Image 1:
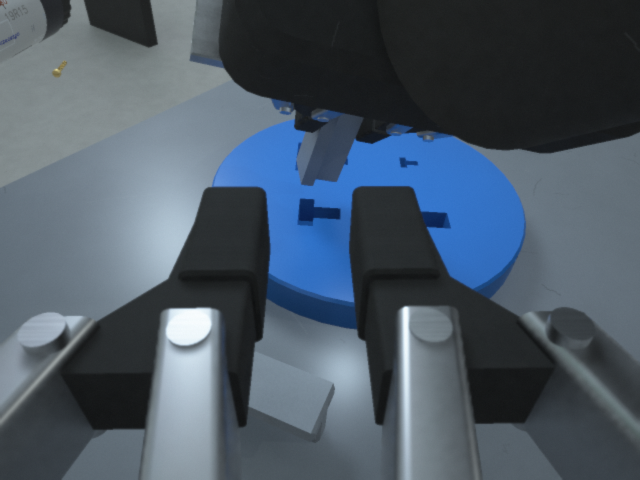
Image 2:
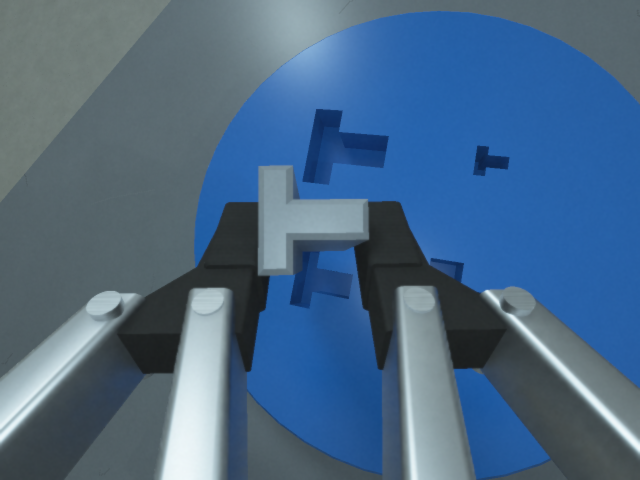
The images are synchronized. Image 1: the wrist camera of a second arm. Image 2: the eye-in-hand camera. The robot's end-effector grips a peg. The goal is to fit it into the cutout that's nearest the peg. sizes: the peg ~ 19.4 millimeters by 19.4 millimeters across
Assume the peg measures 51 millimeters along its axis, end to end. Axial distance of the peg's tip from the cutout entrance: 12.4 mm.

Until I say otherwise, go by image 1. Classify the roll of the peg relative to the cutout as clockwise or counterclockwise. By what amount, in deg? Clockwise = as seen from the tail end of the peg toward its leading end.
Counterclockwise, 11 degrees
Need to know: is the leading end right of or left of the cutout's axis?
Left
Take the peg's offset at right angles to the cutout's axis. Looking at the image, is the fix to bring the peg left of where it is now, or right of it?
The fix is to bring it right.
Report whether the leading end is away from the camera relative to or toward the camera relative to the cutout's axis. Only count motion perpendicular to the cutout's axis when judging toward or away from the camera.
Away
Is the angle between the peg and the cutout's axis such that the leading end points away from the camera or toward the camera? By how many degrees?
Away, 1 degree
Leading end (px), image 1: (316, 176)
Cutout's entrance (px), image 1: (319, 212)
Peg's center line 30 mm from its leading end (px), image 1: (336, 125)
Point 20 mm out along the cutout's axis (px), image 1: (321, 179)
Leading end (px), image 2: (313, 240)
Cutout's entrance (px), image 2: (322, 281)
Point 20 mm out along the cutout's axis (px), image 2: (307, 280)
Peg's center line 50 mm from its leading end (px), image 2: (313, 219)
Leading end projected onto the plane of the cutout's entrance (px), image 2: (322, 244)
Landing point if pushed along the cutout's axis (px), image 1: (315, 196)
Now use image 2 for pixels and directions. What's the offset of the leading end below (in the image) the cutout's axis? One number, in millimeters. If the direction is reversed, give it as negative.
-13.1
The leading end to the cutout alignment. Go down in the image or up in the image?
Down
